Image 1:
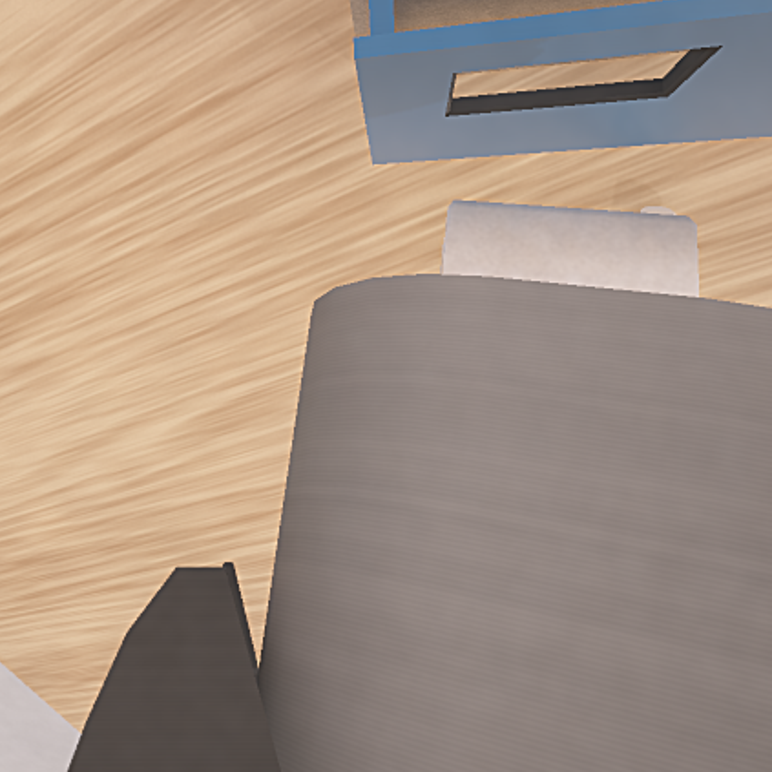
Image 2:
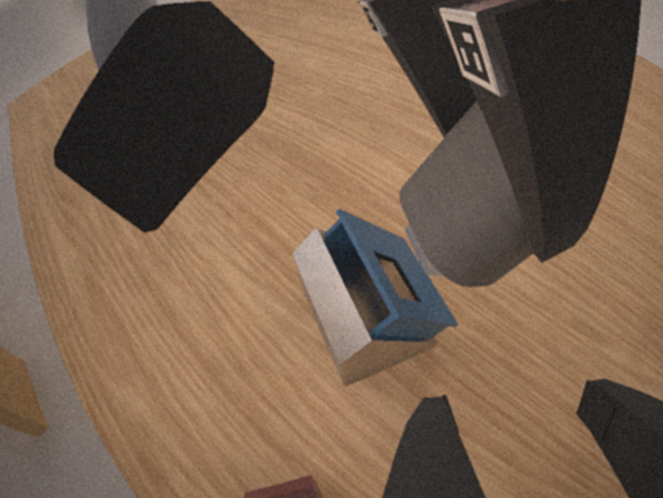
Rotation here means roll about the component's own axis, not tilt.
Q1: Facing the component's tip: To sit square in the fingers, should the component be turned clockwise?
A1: No

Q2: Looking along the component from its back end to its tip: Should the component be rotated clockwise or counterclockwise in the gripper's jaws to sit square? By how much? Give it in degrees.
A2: Clockwise, 17.6°

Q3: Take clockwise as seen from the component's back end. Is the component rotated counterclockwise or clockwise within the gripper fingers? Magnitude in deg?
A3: Counterclockwise, 17.6°

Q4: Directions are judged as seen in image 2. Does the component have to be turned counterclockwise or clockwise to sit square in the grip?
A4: Clockwise

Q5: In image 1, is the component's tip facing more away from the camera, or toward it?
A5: Away
